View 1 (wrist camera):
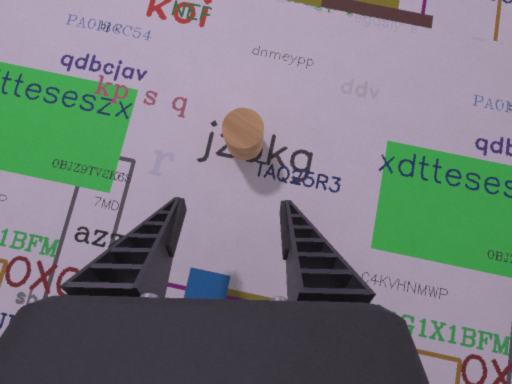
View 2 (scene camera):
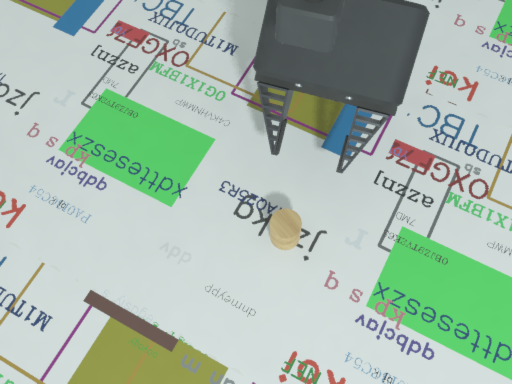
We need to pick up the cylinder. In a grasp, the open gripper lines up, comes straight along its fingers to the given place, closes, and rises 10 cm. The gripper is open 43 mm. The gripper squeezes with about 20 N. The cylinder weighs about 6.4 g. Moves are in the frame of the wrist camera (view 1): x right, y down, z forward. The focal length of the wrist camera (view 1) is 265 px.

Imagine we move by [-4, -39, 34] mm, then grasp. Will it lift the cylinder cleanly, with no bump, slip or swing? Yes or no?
Yes

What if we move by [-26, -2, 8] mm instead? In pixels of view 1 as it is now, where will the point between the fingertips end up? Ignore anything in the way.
[181, 199]
